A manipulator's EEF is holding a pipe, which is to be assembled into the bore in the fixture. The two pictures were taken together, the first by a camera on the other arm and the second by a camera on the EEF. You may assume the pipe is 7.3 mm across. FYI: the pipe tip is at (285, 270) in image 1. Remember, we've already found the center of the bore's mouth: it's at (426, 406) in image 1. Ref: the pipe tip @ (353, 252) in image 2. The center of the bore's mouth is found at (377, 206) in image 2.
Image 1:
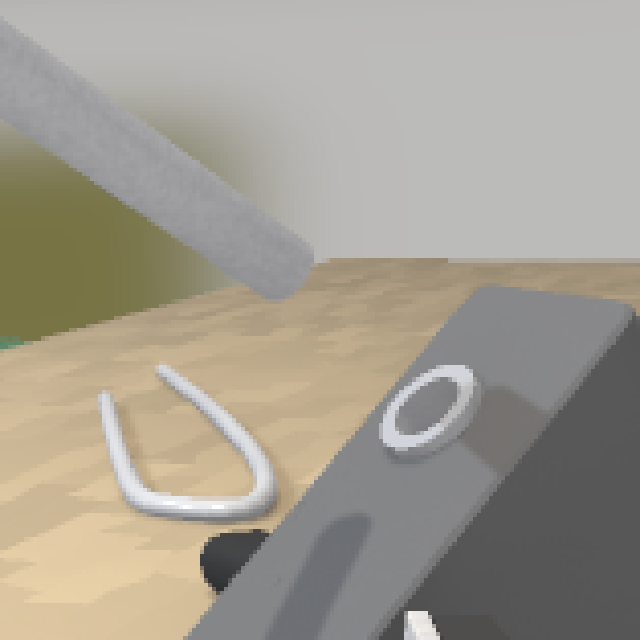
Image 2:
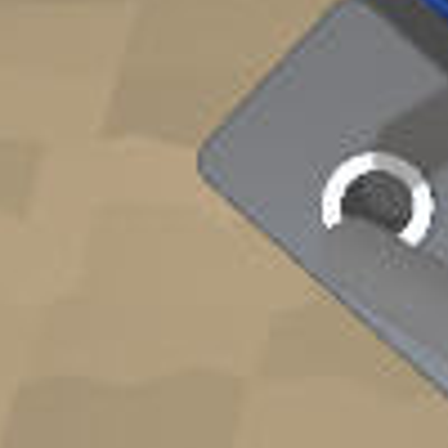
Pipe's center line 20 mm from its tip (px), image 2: (402, 283)
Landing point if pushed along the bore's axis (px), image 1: (410, 412)
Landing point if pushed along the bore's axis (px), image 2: (375, 224)
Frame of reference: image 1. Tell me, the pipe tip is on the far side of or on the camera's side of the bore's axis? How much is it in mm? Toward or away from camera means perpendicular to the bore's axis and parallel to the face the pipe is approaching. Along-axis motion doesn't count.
1 mm to the far side
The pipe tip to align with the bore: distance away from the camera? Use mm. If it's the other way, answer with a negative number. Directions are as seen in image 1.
-1
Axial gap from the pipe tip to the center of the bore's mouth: 23 mm
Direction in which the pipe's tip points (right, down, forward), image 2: [-0.41, -0.06, 0.91]
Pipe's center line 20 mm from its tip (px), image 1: (156, 178)
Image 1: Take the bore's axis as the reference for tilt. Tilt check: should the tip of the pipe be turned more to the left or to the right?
left
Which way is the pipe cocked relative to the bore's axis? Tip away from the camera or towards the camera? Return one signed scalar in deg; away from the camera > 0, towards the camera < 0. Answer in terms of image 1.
17
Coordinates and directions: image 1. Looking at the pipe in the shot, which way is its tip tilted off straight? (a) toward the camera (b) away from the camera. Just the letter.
b
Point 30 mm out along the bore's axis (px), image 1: (257, 212)
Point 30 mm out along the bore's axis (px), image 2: (346, 242)
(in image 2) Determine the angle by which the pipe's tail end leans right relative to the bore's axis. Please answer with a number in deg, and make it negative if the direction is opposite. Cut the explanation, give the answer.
20
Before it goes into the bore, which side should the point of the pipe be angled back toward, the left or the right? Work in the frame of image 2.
It should be angled back toward the right.
